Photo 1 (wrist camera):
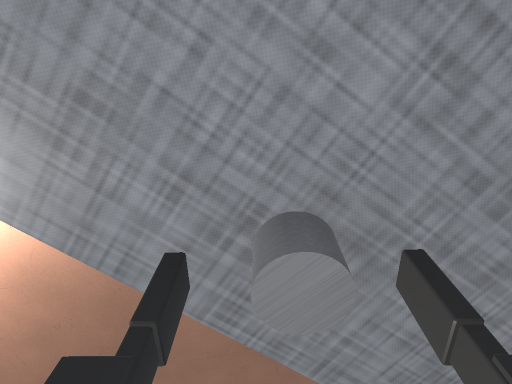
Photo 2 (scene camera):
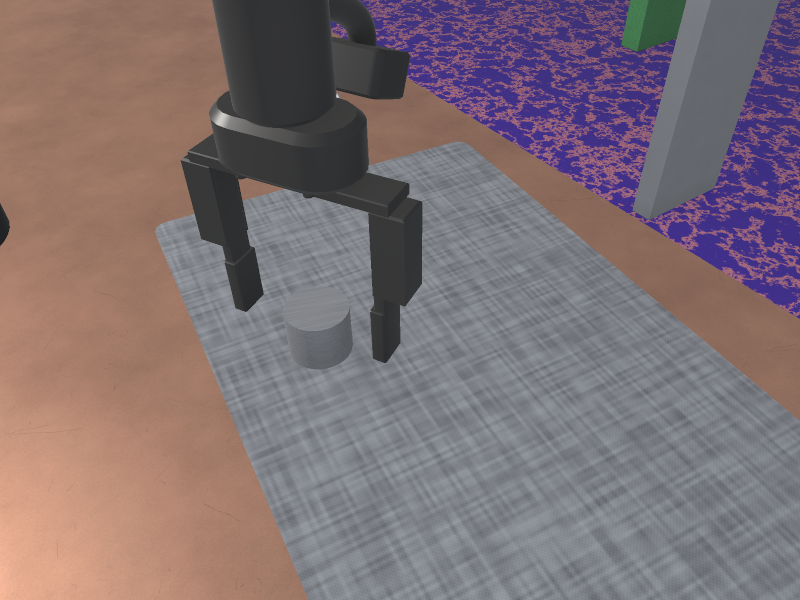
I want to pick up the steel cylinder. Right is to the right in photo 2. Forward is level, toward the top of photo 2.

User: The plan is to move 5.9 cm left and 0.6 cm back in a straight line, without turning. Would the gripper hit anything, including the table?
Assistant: Yes.
